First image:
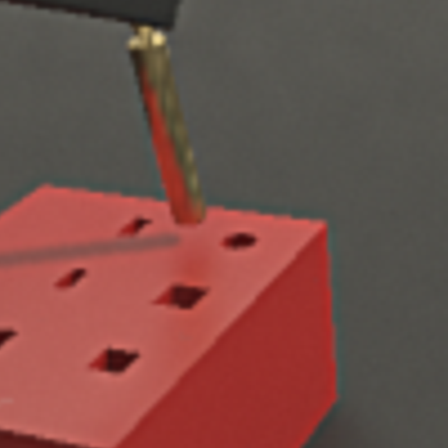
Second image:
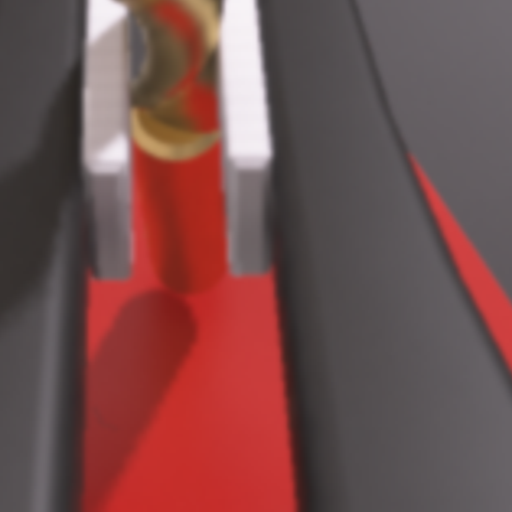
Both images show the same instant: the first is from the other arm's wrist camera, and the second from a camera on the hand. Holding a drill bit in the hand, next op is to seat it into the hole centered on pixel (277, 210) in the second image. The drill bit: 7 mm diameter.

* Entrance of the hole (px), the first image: (238, 241)
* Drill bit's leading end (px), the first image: (190, 220)
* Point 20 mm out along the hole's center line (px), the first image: (229, 147)
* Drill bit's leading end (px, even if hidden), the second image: (190, 255)
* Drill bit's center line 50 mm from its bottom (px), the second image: (170, 41)
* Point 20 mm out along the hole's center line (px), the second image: (291, 112)
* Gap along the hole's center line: 3.9 mm
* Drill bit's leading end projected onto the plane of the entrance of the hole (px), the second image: (189, 271)
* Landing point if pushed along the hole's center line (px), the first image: (192, 237)
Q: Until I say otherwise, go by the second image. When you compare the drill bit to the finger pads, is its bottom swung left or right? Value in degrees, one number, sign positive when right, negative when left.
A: 1
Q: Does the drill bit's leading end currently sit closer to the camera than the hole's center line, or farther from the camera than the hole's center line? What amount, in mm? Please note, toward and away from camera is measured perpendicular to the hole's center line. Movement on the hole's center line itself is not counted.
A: Closer, 6.5 mm
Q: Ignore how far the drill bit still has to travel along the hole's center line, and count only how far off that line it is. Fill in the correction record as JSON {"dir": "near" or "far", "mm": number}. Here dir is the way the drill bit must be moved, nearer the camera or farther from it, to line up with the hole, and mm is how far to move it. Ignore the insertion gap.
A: {"dir": "far", "mm": 6.5}
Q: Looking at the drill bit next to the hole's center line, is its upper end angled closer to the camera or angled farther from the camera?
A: Closer
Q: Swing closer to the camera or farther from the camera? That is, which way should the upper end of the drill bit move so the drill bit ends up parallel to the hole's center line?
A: Farther
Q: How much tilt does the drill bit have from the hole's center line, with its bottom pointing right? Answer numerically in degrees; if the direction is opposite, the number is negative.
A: 2
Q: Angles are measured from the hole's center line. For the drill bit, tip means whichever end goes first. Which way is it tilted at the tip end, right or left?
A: right
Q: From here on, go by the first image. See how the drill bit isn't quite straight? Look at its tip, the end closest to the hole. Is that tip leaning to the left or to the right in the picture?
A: Right
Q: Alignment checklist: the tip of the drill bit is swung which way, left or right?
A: right
